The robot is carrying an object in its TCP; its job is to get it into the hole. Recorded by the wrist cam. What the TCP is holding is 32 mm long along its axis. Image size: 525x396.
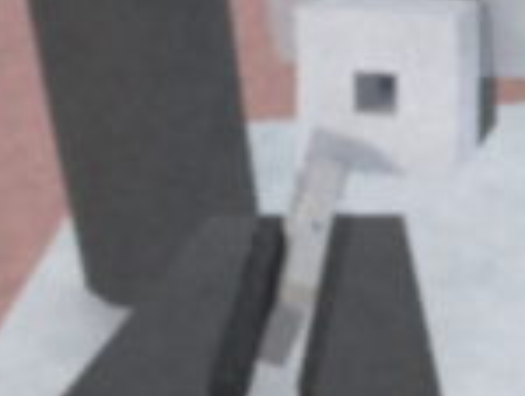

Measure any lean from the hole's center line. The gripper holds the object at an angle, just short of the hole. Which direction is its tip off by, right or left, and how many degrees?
Left, 13 degrees

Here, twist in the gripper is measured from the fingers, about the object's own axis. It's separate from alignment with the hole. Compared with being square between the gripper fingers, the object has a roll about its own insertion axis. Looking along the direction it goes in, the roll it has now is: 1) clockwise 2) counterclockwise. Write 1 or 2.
1

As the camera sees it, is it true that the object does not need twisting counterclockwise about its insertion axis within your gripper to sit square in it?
No

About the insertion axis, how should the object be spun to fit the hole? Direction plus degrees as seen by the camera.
CCW 23°

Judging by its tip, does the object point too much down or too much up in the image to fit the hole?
up

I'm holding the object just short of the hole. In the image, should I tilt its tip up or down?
Down

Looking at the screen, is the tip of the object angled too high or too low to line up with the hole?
Too high

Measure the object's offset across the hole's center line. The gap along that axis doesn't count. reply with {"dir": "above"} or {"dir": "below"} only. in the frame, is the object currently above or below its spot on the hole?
{"dir": "below"}

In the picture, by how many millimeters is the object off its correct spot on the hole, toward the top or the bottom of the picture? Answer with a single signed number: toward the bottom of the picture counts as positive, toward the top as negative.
+6.0 mm

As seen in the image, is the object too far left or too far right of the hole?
Too far left

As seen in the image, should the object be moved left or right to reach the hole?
Right

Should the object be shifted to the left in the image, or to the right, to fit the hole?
It should be shifted to the right.
